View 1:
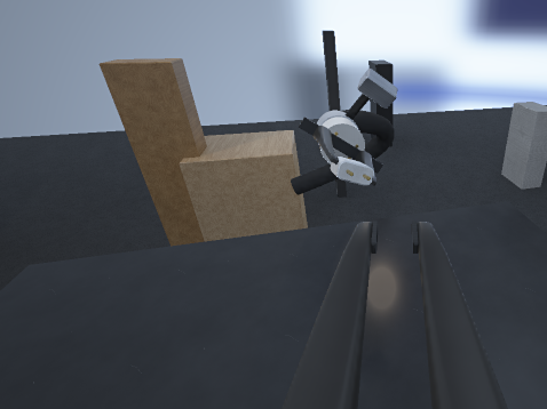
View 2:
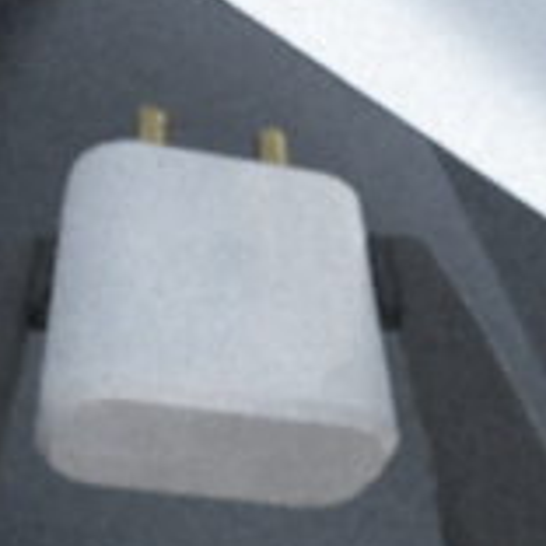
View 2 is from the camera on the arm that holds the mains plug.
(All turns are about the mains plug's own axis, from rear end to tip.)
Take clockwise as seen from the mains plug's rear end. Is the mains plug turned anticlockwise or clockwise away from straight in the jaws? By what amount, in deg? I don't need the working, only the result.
14 degrees clockwise
